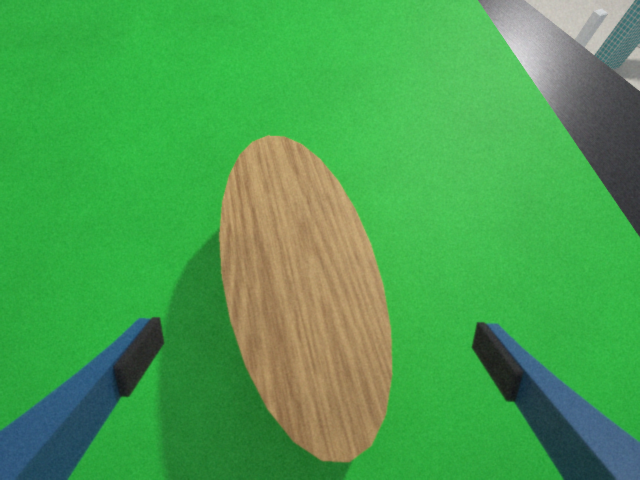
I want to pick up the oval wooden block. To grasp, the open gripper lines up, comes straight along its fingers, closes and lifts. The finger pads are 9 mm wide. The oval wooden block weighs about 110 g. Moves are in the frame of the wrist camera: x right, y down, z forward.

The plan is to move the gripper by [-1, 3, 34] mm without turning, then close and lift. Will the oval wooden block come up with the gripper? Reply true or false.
true

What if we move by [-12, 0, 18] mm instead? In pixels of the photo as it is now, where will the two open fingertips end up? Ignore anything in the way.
[150, 316] and [416, 320]

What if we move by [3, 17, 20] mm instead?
[196, 364] and [455, 367]

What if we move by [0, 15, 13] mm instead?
[181, 364] and [456, 368]
